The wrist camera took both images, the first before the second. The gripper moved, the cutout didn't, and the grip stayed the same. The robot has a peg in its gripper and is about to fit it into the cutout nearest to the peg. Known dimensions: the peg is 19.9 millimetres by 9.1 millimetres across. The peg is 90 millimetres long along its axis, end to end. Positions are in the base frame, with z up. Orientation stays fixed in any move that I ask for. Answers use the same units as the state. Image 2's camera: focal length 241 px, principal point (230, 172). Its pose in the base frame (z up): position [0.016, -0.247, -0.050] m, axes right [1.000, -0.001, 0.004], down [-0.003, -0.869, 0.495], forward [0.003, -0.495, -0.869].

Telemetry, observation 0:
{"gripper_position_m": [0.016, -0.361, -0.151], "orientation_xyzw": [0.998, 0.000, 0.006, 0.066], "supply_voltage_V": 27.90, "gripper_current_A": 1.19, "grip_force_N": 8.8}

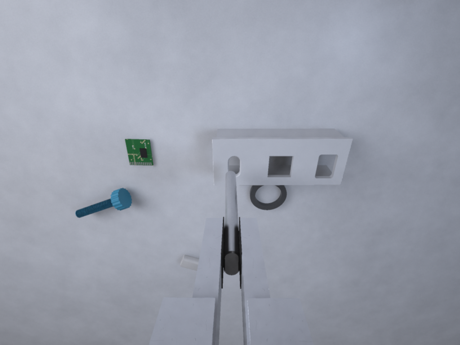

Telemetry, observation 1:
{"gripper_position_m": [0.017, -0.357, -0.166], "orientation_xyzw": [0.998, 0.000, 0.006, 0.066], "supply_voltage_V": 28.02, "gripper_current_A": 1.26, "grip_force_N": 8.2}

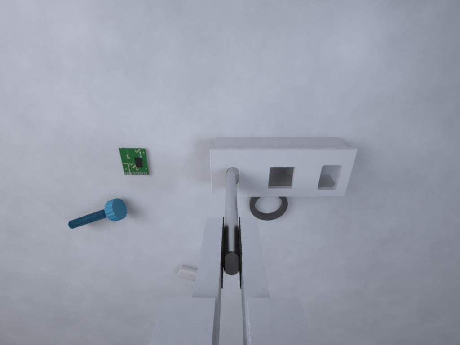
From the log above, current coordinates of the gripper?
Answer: [0.017, -0.357, -0.166]

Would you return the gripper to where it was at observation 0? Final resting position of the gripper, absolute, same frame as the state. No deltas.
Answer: [0.016, -0.361, -0.151]

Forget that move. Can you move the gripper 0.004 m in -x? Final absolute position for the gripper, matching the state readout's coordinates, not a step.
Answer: [0.013, -0.357, -0.166]
